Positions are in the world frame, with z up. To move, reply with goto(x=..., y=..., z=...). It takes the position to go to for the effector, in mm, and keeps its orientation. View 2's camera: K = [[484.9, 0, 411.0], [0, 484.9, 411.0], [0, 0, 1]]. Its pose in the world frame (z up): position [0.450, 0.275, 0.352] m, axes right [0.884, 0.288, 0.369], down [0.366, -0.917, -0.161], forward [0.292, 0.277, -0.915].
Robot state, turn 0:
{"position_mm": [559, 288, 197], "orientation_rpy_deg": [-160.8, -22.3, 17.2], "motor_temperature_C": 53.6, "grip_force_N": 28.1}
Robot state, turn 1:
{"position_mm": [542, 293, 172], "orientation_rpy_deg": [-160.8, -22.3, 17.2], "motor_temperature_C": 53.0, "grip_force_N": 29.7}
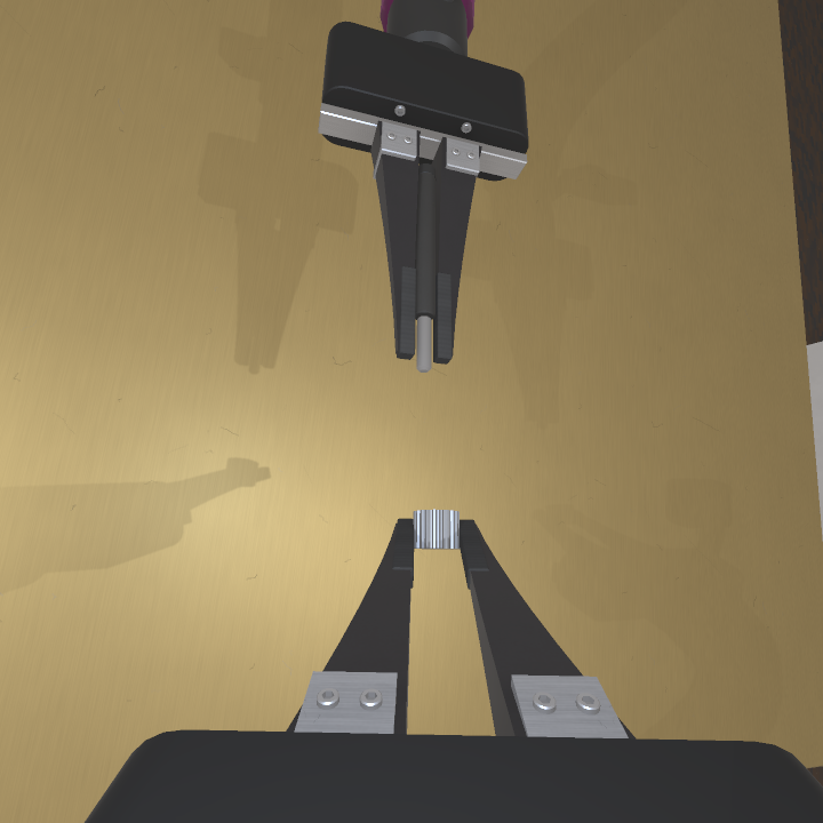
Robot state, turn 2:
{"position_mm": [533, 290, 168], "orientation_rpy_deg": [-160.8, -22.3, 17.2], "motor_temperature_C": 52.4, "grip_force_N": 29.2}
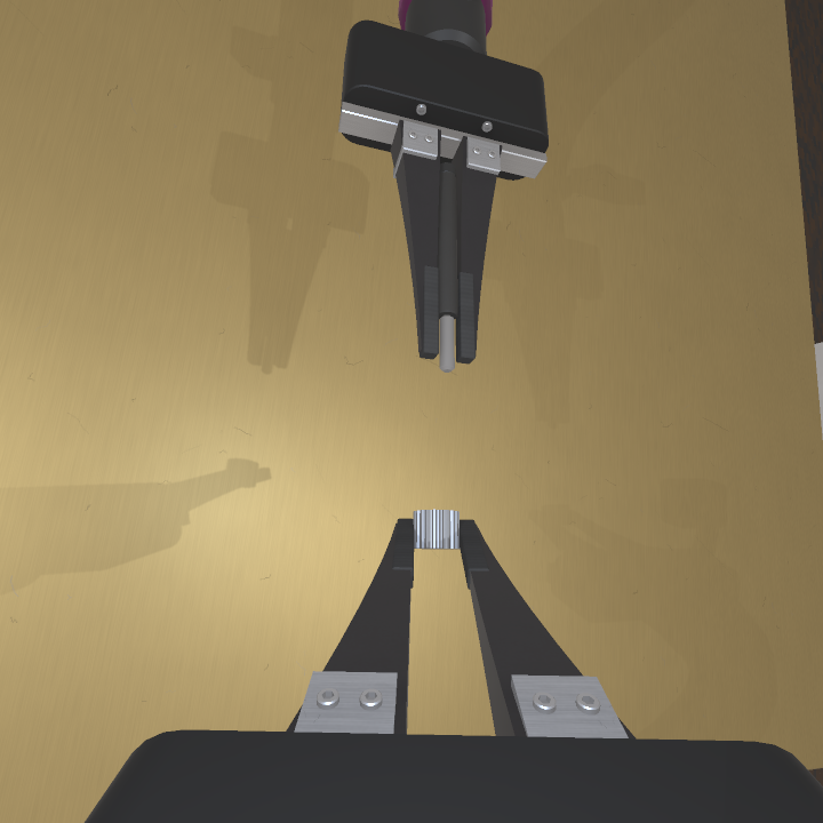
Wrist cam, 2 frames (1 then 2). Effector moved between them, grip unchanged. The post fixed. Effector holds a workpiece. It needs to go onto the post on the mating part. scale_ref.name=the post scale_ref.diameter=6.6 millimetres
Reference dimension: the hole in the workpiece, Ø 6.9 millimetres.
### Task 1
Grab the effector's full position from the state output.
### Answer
[533, 290, 168]
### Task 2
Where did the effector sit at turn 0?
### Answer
[559, 288, 197]
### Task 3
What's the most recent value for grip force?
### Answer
29.2 N
